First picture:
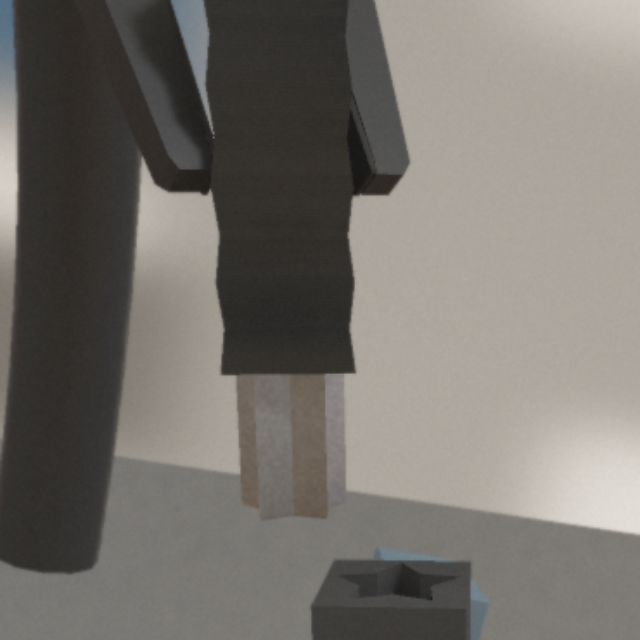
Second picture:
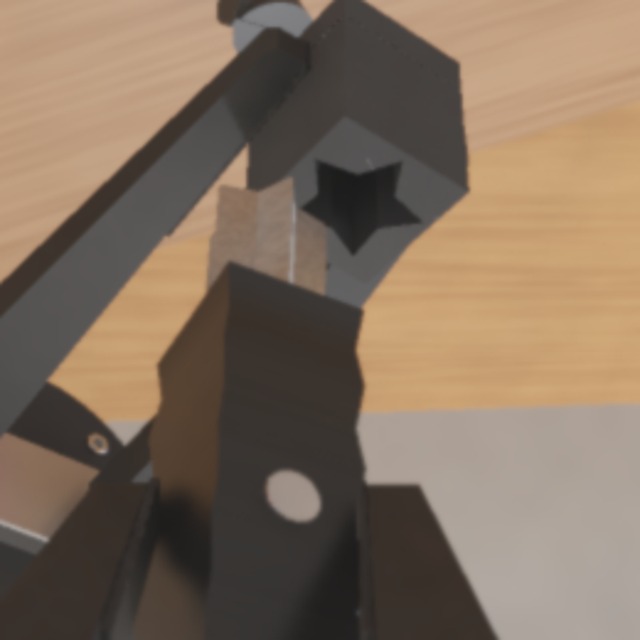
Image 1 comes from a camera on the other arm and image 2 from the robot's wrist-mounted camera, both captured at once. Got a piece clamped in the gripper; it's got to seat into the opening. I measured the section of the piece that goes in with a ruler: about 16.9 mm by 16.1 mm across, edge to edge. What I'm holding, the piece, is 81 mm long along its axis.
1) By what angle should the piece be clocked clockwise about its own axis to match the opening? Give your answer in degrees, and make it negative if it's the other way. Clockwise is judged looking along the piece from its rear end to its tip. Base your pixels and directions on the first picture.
10
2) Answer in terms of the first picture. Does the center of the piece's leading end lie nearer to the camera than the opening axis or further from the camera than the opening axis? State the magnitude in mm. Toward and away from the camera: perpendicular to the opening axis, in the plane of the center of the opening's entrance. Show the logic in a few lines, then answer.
The first picture: tip at (294, 508), opening at (395, 582)
The second picture: tip at (264, 215), opening at (355, 204)
Let g be the gap along the axis, d the offset away from the first picture's camera, and s the offset to the right in the first picture
s ≈ -16.1 mm
In the first picture it looks 12.1 mm out along the axis: 0.95 g + 0.31 d + 0.01 s = 12.1
In the second picture it looks 1.4 mm out along the axis: 0.68 g - 0.63 d + 0.37 s = 1.4
Solving: g = 12.4 mm, d = 1.7 mm
Answer: further, 1.7 mm
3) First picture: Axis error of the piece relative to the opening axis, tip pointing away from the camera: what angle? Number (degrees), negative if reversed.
1
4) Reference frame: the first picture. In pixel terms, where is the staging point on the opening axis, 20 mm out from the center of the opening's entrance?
(394, 462)
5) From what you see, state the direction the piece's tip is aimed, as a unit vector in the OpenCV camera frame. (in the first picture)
[-0.01, 0.95, 0.31]
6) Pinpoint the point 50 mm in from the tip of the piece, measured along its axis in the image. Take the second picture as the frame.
(250, 503)
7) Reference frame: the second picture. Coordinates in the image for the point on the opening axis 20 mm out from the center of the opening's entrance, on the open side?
(356, 299)
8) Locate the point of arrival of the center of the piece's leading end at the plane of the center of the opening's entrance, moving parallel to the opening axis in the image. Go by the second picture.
(267, 157)
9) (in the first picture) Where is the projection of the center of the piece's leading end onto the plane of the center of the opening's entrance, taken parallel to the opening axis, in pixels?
(297, 582)
